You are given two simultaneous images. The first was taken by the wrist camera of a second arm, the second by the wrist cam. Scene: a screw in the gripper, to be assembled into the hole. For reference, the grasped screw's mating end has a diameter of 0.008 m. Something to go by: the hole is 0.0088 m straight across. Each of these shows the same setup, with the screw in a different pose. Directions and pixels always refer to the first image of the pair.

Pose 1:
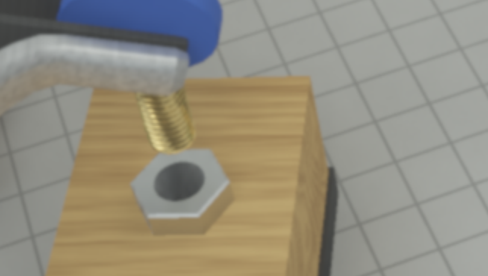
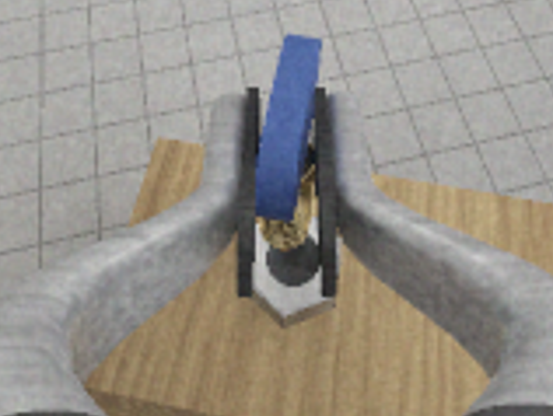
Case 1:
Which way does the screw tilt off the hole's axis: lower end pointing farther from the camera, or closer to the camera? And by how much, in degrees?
2 degrees farther
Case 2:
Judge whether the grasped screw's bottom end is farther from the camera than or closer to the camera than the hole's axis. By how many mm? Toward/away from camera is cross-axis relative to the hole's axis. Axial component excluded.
1.2 mm farther
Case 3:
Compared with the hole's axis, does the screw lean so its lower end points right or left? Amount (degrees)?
1 degree left
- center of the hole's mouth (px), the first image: (179, 181)
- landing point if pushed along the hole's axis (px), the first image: (184, 174)

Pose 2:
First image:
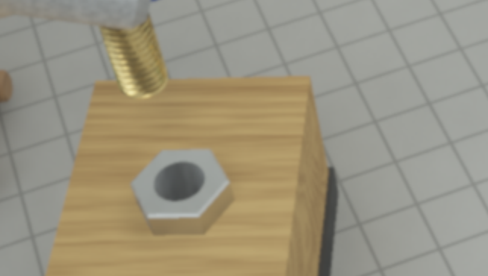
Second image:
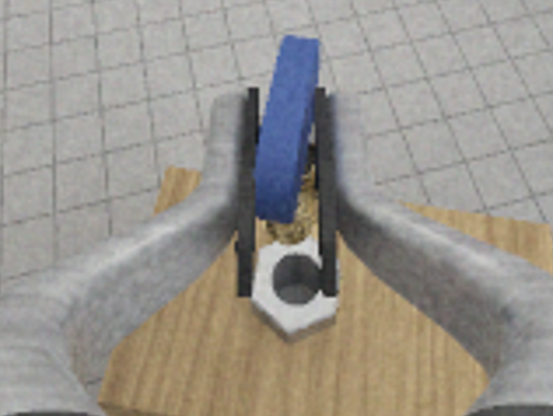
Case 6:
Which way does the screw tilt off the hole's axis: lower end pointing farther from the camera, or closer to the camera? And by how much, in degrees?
0 degrees
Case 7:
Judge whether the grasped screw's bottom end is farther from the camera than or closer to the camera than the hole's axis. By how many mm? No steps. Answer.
1.3 mm farther
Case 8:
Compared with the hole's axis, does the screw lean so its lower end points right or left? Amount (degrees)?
0 degrees
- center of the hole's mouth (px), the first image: (179, 181)
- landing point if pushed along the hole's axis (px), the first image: (174, 176)

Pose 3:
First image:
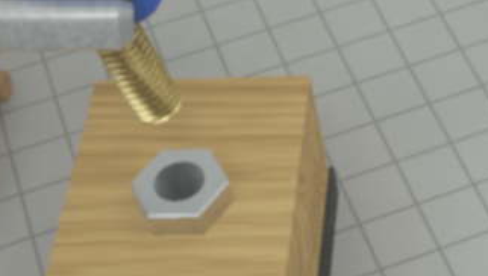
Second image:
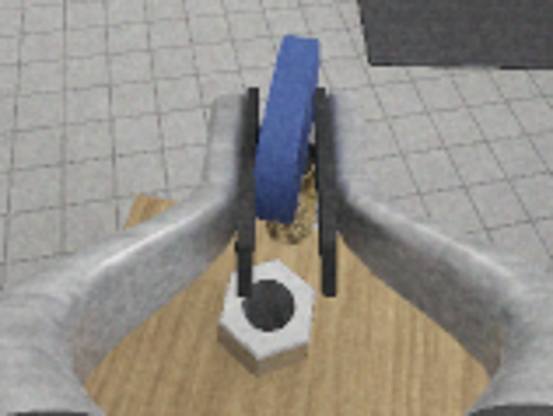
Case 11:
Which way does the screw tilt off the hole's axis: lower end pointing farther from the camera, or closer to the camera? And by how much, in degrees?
7 degrees closer
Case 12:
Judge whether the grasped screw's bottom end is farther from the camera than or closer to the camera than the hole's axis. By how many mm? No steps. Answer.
2.0 mm closer
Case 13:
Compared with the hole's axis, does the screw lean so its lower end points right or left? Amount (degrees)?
10 degrees right
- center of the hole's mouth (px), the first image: (179, 181)
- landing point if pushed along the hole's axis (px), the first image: (184, 188)

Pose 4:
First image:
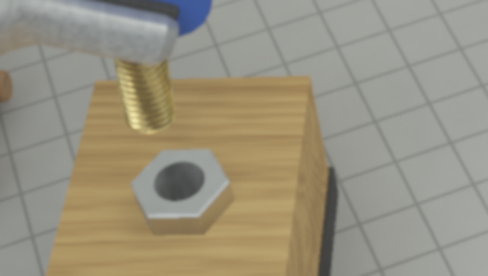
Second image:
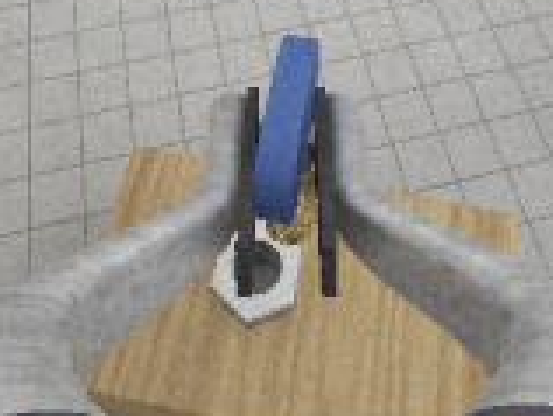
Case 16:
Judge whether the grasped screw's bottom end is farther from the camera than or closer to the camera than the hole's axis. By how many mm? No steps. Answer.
5.4 mm closer
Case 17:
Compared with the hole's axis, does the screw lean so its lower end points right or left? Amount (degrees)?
6 degrees left
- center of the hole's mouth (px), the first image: (179, 181)
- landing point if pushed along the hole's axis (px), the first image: (179, 206)
